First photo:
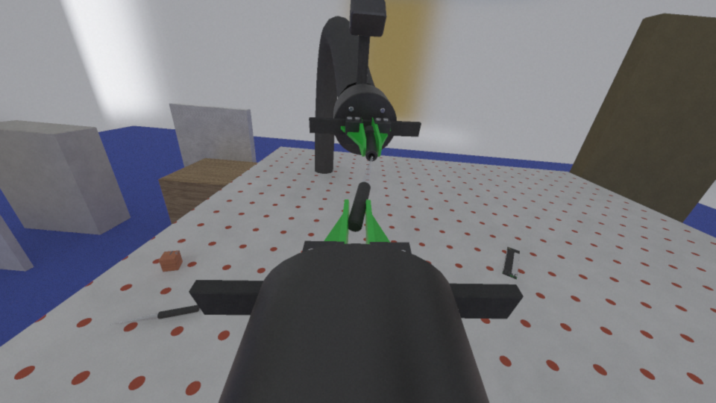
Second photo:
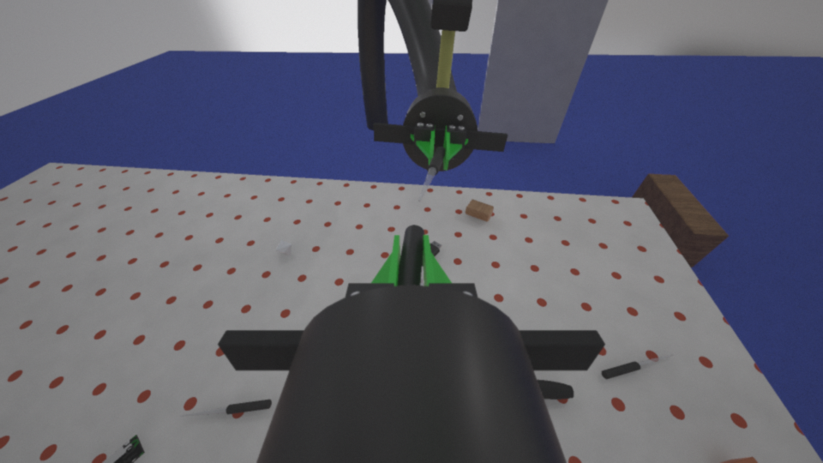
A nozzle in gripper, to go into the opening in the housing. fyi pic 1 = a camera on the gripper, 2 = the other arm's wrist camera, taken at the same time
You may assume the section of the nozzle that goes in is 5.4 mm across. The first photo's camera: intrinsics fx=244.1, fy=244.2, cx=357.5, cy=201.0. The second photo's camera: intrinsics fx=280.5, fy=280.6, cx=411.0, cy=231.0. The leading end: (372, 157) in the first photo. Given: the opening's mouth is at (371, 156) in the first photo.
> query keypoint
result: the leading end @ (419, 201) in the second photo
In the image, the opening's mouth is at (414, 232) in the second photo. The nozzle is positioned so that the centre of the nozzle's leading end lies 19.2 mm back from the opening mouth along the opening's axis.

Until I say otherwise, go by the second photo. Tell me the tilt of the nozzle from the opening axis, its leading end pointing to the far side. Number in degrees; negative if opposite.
1

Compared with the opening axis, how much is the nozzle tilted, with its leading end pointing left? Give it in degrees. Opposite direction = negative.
9

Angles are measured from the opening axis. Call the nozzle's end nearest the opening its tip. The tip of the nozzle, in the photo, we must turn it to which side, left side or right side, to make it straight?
right

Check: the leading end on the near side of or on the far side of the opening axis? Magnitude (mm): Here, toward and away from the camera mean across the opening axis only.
near side, 8.8 mm
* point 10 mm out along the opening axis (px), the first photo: (372, 161)
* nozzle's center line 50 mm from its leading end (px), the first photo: (363, 191)
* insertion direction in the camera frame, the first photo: [0.01, -0.60, 0.80]
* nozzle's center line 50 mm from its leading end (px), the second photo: (434, 167)
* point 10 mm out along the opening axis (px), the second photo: (416, 222)
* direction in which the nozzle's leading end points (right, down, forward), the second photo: [-0.23, 0.57, -0.79]
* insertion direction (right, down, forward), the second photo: [-0.08, 0.58, -0.81]
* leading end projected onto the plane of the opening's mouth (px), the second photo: (417, 219)
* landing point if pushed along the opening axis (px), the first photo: (371, 146)

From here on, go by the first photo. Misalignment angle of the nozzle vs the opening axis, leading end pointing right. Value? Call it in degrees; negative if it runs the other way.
9

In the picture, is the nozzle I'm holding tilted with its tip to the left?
No
